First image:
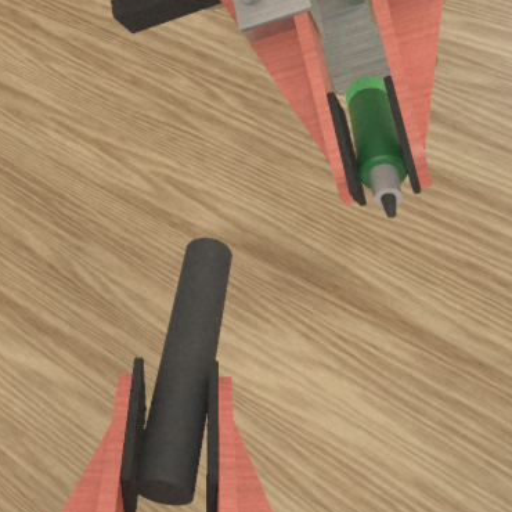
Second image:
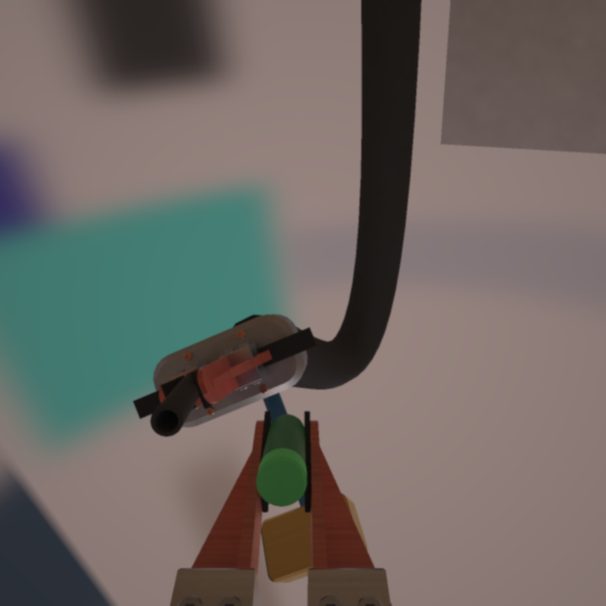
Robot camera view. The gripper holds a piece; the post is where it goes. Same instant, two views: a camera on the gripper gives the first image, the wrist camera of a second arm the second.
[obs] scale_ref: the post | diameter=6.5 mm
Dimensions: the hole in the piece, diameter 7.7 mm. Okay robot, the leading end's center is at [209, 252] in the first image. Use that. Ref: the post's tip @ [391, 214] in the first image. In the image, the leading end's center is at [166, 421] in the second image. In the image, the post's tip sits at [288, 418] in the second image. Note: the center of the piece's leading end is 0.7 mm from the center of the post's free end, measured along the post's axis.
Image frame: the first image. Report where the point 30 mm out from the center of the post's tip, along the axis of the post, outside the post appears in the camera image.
[415, 333]
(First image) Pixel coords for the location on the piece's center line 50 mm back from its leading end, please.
[166, 472]
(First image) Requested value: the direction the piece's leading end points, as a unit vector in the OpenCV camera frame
[0.18, -0.69, 0.70]
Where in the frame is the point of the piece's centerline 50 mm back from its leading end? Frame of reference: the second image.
[192, 384]
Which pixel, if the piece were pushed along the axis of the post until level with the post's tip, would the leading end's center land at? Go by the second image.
[165, 421]
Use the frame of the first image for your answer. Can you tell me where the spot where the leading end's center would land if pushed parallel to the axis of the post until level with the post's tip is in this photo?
[209, 250]
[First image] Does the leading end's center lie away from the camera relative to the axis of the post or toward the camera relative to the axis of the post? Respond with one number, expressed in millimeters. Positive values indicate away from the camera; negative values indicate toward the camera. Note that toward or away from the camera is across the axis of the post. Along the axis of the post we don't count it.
9.5
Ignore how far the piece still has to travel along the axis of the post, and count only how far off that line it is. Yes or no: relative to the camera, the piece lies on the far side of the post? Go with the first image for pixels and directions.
Yes
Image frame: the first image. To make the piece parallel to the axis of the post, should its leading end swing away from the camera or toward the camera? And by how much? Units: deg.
away, 3°
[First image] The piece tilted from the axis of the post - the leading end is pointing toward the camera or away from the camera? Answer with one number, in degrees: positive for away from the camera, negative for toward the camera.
-3
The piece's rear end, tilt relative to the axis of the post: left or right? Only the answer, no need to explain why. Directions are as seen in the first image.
left
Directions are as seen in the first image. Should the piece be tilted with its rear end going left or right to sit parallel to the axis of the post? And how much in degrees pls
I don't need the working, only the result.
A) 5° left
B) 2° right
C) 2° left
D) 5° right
D
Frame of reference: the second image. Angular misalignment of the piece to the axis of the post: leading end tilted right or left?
right
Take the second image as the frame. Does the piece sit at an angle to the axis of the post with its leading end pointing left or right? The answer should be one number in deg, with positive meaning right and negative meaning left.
6
